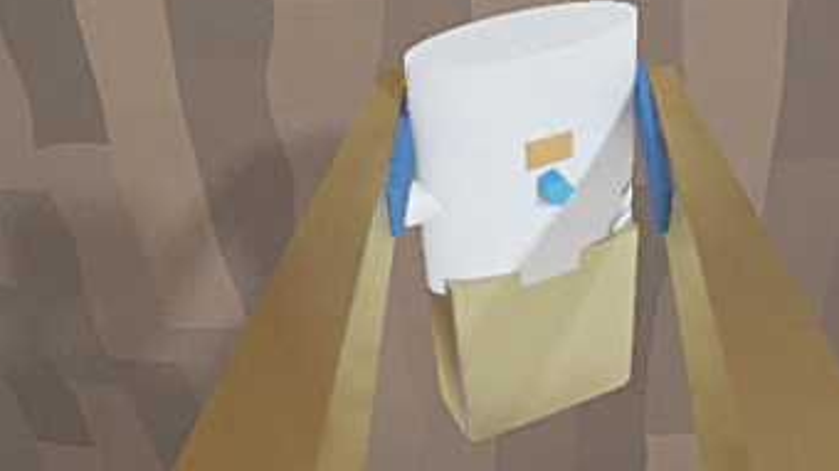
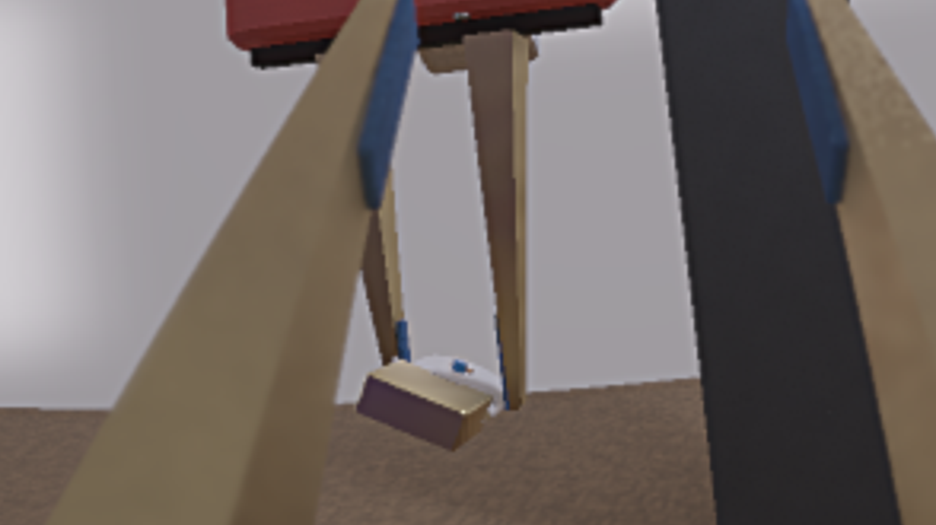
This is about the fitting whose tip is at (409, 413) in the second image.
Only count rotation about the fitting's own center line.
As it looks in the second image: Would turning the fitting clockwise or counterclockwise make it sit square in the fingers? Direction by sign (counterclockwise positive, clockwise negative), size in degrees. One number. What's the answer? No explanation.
26

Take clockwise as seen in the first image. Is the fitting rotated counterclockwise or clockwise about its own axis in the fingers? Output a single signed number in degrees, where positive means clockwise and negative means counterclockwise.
-26

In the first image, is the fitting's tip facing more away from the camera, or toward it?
Away
